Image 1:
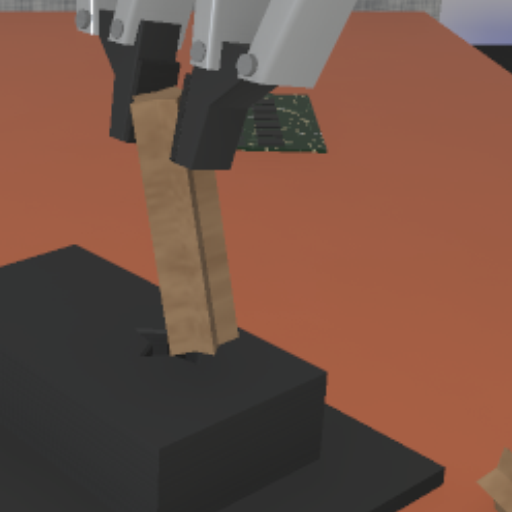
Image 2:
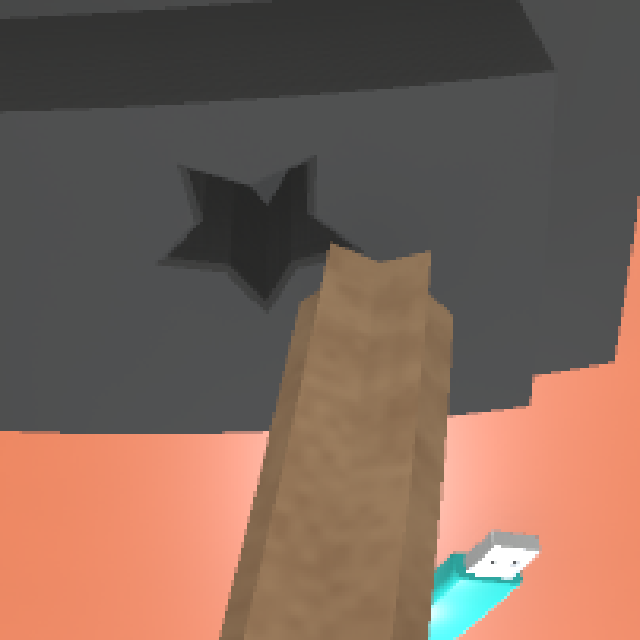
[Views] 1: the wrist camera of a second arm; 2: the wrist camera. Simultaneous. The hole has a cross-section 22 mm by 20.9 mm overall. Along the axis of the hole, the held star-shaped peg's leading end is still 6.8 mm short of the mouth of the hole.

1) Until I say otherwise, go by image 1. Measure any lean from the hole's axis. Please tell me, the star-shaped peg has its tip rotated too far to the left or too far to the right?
Too far to the right.
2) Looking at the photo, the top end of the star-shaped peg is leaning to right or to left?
left
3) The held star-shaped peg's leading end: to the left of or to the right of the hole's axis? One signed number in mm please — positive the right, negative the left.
5.8
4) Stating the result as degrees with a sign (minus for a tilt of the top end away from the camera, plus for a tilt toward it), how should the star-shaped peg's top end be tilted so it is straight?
+5°
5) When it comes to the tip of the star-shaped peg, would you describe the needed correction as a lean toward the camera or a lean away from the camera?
Away
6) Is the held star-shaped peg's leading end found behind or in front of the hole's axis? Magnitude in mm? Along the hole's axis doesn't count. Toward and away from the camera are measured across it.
12.8 mm in front
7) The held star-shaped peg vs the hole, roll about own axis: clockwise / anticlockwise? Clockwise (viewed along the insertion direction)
clockwise
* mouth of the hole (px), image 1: (177, 341)
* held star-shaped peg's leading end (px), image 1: (200, 342)
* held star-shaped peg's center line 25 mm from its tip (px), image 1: (186, 245)
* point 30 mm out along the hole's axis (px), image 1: (181, 233)
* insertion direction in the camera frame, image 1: [0.00, 0.92, 0.39]
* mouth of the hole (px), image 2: (256, 233)
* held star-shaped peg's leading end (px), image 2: (377, 293)
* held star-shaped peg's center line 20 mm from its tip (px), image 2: (356, 437)
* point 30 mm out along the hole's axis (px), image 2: (249, 432)
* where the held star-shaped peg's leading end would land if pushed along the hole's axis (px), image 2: (372, 255)
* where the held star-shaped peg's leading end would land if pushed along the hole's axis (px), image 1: (199, 367)
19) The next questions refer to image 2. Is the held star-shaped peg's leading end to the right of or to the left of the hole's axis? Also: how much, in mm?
13.4 mm right
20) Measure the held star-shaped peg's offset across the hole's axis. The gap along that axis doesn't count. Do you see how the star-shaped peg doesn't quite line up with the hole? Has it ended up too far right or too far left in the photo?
It's ended up too far right.
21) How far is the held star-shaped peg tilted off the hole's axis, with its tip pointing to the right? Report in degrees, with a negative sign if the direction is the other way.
10
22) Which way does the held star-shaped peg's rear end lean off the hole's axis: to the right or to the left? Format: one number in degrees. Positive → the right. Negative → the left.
-10
